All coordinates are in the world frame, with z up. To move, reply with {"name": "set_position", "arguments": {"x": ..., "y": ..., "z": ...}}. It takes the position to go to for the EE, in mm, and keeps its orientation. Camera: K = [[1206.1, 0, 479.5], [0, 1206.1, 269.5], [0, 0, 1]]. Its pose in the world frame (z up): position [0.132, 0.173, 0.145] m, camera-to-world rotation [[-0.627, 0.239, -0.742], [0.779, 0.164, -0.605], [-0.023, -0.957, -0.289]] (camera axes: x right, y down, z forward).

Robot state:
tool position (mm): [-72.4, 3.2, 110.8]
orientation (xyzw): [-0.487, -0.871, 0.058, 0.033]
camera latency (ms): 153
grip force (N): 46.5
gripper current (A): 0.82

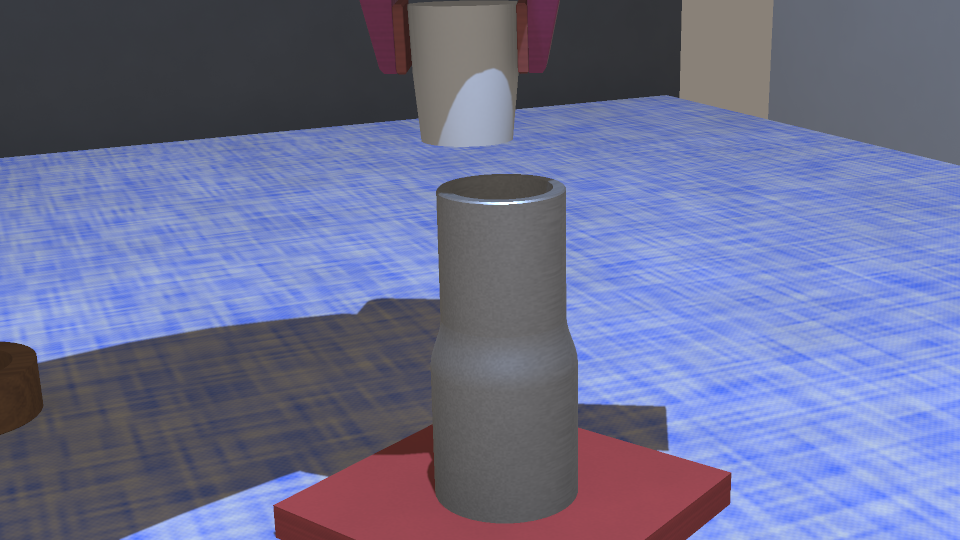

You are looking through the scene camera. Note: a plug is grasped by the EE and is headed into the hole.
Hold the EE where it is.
{"name": "set_position", "arguments": {"x": -72.4, "y": 3.2, "z": 110.8}}
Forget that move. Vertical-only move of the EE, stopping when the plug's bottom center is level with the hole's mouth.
{"name": "set_position", "arguments": {"x": -72.4, "y": 3.2, "z": 99.8}}
